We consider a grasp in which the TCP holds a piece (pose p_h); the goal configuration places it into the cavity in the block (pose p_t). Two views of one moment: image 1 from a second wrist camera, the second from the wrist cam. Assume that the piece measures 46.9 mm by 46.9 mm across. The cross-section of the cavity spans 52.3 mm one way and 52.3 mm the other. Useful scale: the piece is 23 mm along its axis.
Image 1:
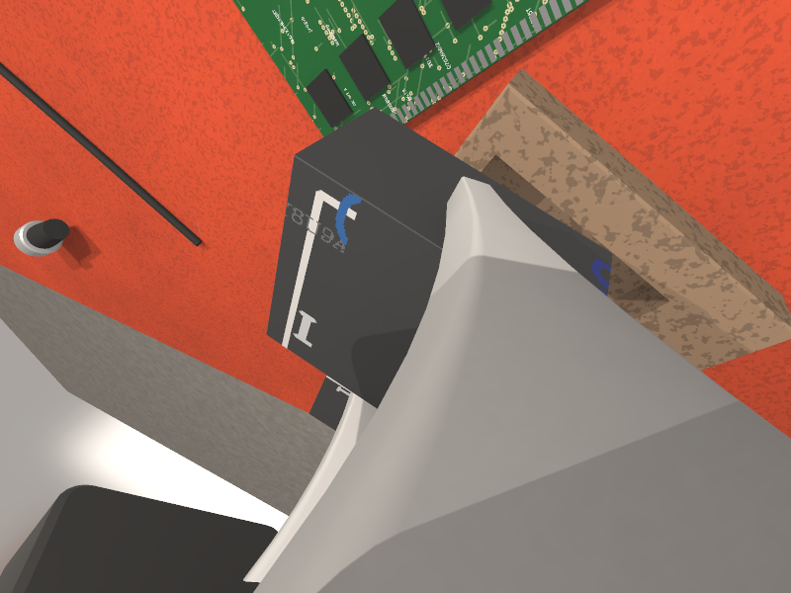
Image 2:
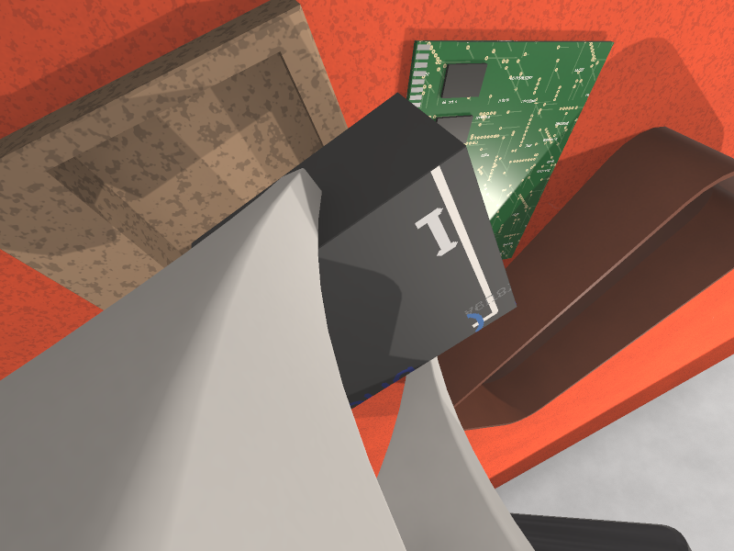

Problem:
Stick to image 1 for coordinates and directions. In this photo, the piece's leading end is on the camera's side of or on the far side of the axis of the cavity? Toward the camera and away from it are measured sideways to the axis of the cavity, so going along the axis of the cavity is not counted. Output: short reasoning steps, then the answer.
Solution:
Image 1: leading end at [435, 267], cavity at [506, 289]
Image 2: leading end at [351, 244], cavity at [238, 207]
Let g be the gap along the axis, d the offset away from image 1's camera, and s the offset to the right in image 1
s ≈ -17.4 mm
In image 1 it looks 0.0 mm out along the axis: 0.63 g + 0.77 d + 0.1 s = 0.0
In image 2 it looks 10.7 mm out along the axis: 0.55 g - 0.59 d + 0.59 s = 10.7
Solving: g = 21.6 mm, d = -15.4 mm
So: Camera's side
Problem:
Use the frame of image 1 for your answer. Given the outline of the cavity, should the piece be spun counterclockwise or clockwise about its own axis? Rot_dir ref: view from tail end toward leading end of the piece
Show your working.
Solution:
Across its leading end, its midline runs from [344, 209] to [529, 327]
Matched to the cavity, that would run from [349, 196] to [518, 335]
So it's rolled about 9° counterclockwise
So: Clockwise
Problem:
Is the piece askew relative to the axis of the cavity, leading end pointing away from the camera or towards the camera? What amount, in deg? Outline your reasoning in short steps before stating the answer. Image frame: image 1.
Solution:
If it were straight, the piece would be seen about 40° from end-on
It's seen about 41° from end-on
Its tail end leans 41 - 40 = 1° away from the camera, so its leading end points towards the camera
So: Towards, 1°
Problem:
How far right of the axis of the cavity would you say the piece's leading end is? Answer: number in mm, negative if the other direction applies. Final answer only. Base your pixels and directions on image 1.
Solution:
-17.4
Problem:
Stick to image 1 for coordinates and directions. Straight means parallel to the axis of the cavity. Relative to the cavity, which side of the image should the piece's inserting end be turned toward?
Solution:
Left
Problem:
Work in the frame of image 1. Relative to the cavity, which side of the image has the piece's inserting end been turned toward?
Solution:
Right
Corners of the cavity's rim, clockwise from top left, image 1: [495, 154], [670, 301], [513, 380], [387, 281]
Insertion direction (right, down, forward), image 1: [0.41, -0.61, 0.68]
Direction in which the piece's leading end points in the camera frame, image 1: [0.44, -0.61, 0.67]
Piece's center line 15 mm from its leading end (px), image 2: [374, 289]
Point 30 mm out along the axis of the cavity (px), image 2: [252, 291]
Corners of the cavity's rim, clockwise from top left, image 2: [46, 171], [280, 51], [363, 231], [211, 306]
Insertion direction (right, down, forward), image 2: [-0.33, -0.68, 0.66]
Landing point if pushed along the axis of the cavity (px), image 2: [327, 194]
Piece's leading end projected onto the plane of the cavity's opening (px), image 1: [464, 219]
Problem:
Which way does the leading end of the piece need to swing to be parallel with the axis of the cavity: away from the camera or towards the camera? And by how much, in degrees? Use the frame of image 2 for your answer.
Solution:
Towards, 2°
